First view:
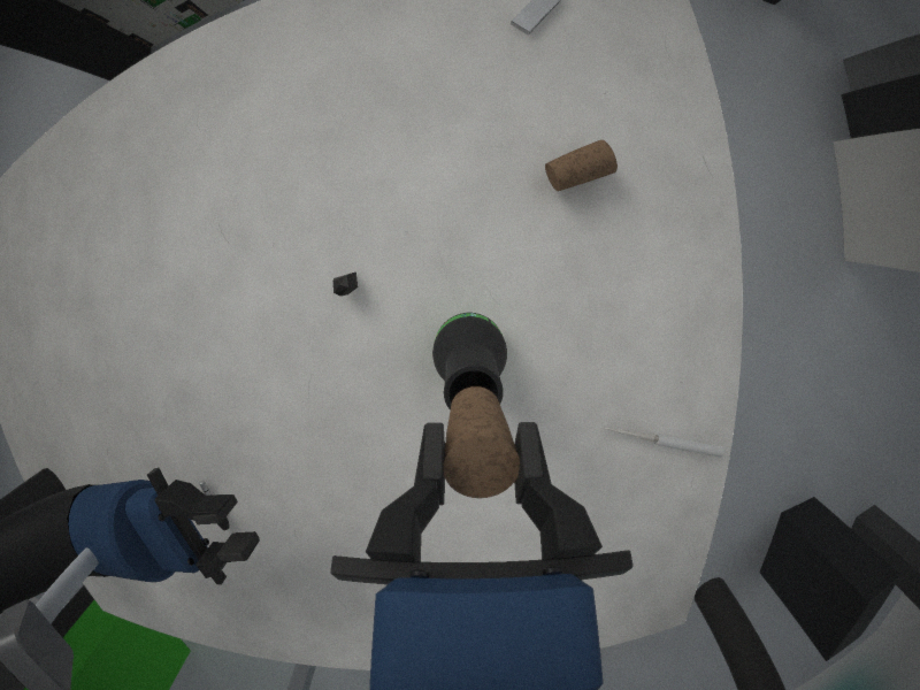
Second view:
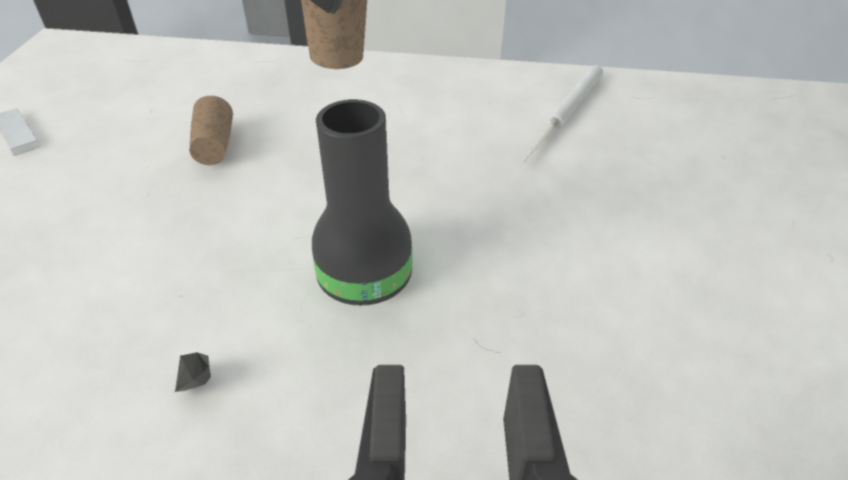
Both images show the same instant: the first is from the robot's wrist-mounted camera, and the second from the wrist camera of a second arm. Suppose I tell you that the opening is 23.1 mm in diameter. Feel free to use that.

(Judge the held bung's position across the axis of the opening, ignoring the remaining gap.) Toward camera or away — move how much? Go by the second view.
1.3 mm toward the camera.
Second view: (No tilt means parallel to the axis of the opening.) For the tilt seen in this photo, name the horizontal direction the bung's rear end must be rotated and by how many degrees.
Left, 3°
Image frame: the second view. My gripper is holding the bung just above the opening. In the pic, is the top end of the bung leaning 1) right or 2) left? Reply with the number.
1
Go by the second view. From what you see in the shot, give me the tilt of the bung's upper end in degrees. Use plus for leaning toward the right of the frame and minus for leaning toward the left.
3°
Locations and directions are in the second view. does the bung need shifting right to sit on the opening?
yes
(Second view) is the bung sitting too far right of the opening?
no
